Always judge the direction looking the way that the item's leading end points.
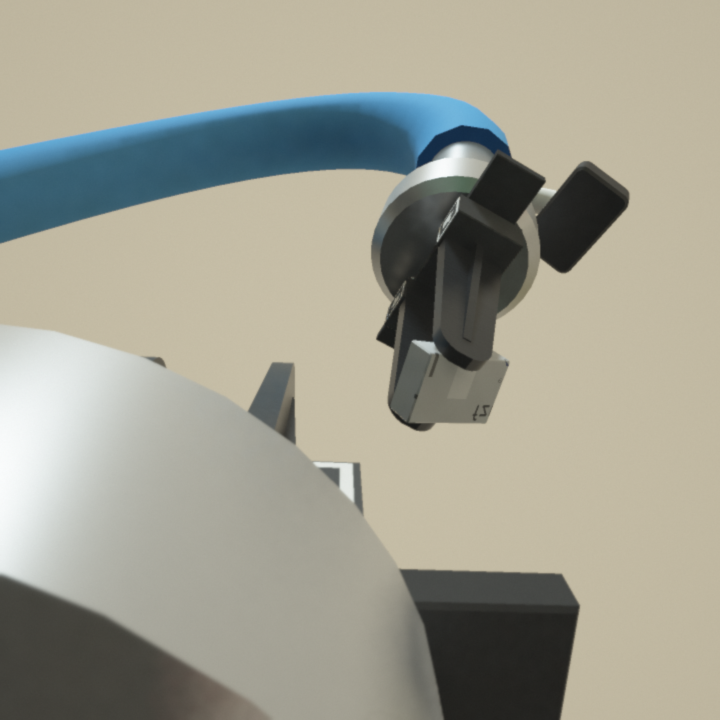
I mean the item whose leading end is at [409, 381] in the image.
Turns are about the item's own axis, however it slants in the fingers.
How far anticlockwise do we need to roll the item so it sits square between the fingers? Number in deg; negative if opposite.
23

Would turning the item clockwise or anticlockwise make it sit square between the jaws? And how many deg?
23° anticlockwise
